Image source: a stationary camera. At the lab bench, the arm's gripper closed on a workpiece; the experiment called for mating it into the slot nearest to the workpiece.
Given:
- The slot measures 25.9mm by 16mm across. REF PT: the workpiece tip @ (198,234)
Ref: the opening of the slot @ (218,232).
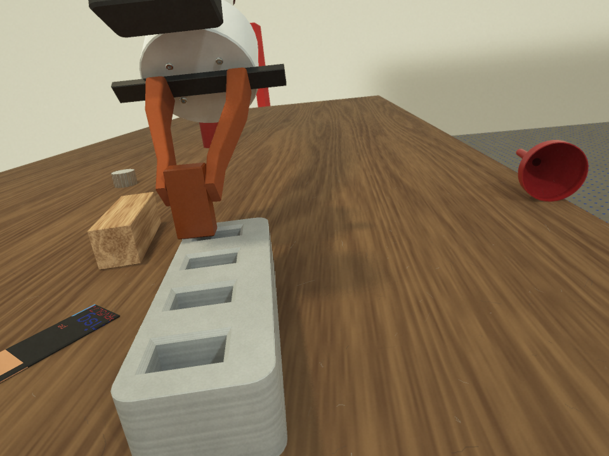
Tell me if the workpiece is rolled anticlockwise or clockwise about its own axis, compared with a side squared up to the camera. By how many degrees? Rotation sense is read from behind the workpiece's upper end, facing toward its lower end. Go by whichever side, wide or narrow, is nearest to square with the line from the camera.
15° clockwise

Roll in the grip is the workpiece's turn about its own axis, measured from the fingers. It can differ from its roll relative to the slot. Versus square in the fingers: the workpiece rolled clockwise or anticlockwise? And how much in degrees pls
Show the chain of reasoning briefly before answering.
Across its lower end, its midline runs from (181,236) to (214,232)
Square in the fingers, that would run from (181,235) to (214,233)
So it's rolled about 2° anticlockwise
Final answer: 2° anticlockwise

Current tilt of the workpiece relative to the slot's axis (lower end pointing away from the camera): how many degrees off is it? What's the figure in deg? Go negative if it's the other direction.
1

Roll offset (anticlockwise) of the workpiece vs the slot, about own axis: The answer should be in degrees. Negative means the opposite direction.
-3
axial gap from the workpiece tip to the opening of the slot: 0.4 mm
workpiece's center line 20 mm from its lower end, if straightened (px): (191,203)
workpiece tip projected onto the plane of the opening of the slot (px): (198,235)
